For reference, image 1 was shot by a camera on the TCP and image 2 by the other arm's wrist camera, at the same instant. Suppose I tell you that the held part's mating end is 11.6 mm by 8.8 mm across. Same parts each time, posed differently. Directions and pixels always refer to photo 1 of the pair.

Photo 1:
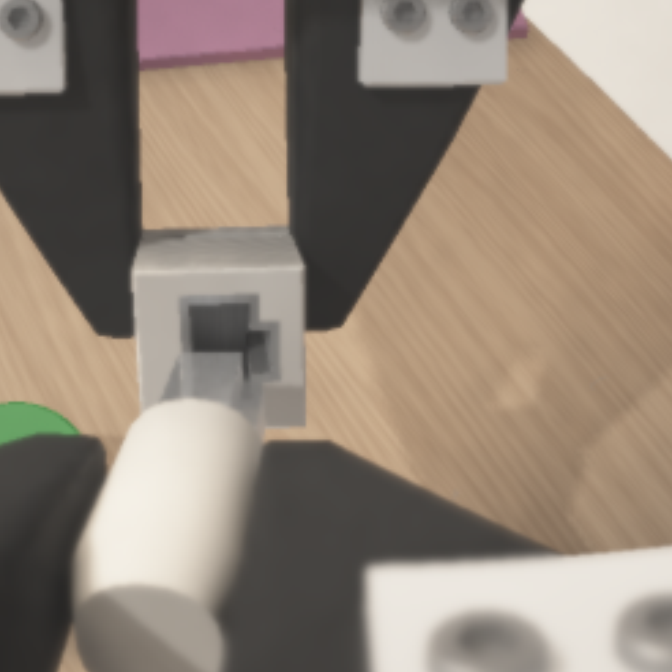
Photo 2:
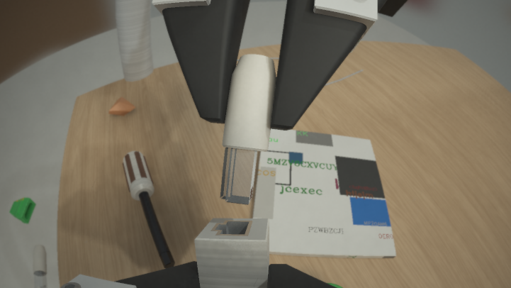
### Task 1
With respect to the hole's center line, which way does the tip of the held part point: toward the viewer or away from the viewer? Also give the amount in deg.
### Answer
toward, 1°
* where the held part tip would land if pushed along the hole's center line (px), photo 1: (212, 376)

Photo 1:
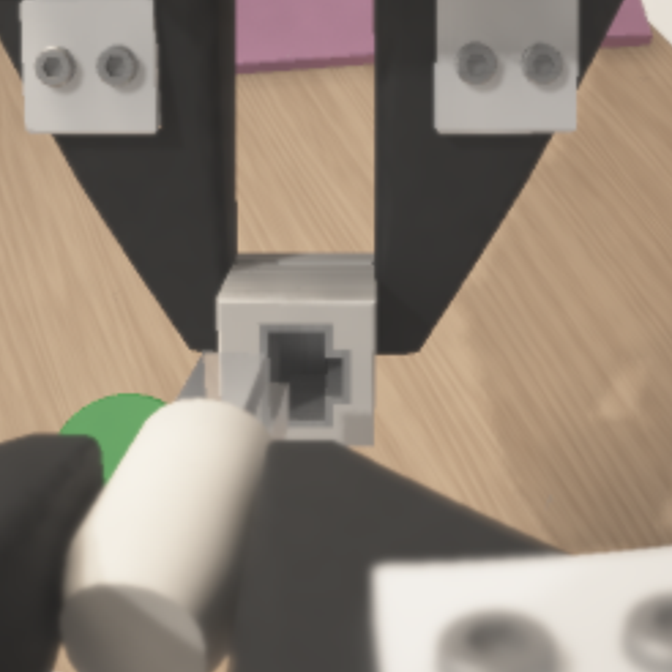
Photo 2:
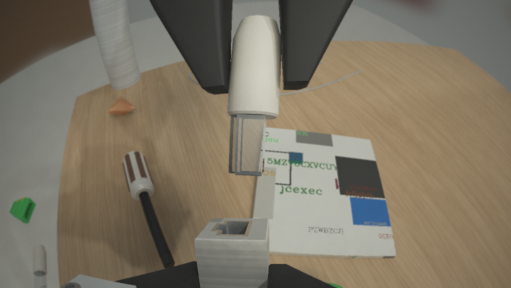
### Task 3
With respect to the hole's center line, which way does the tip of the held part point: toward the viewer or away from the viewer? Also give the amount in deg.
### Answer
toward, 1°
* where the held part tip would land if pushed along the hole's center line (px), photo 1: (253, 347)

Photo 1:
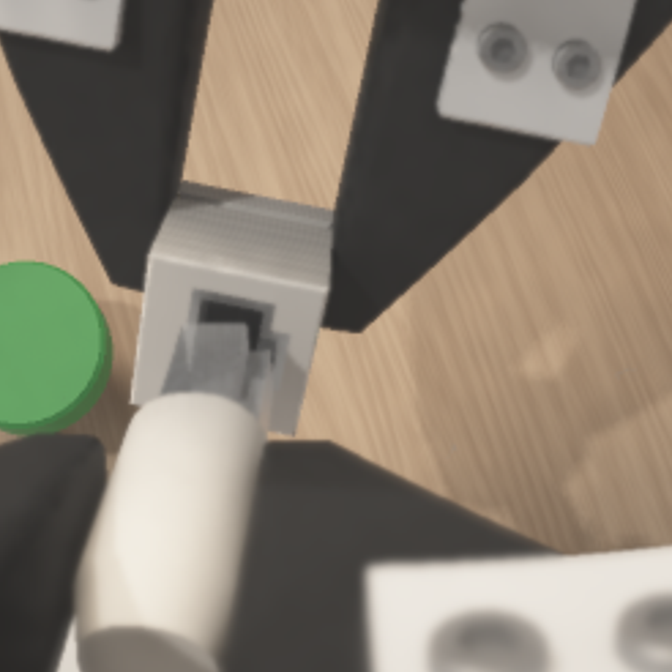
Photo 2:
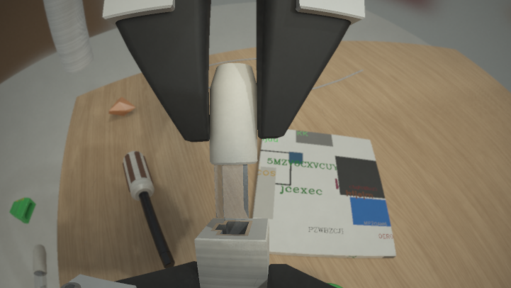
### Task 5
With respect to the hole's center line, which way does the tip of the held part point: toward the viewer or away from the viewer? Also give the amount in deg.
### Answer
0°
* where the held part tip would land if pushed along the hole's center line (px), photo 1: (224, 350)

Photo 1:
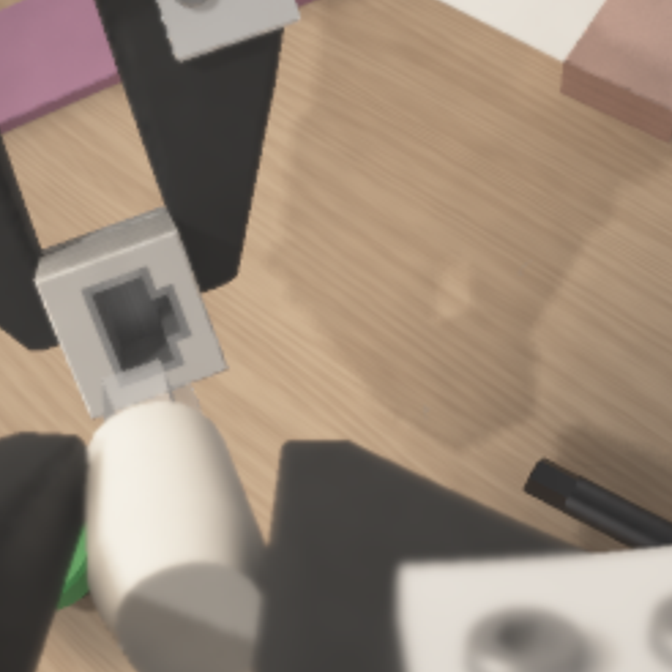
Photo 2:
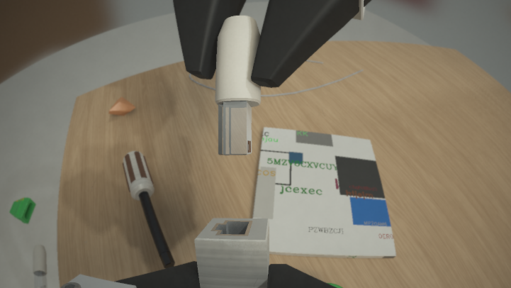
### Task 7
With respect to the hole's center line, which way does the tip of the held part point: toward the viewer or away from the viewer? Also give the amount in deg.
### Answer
0°
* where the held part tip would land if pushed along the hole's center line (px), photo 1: (138, 358)

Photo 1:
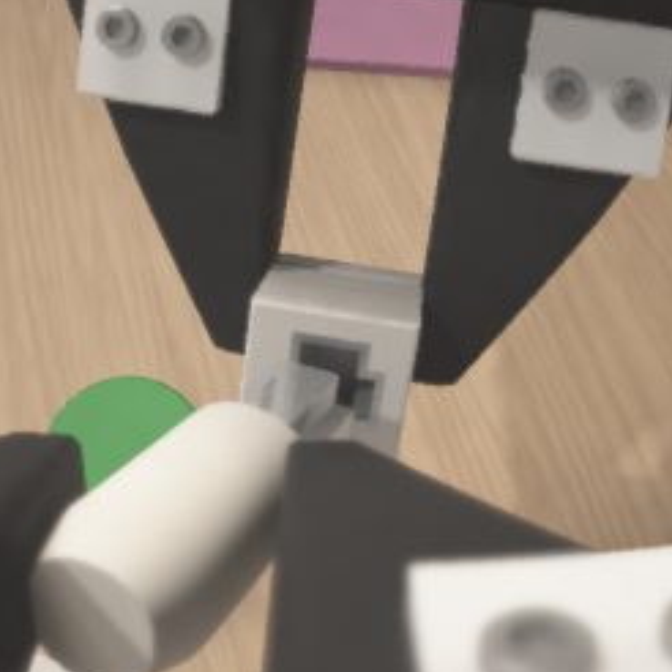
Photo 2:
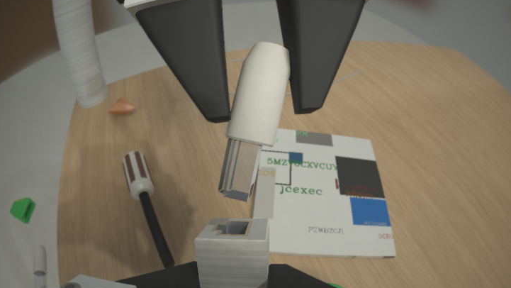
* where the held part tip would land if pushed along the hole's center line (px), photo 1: (313, 380)
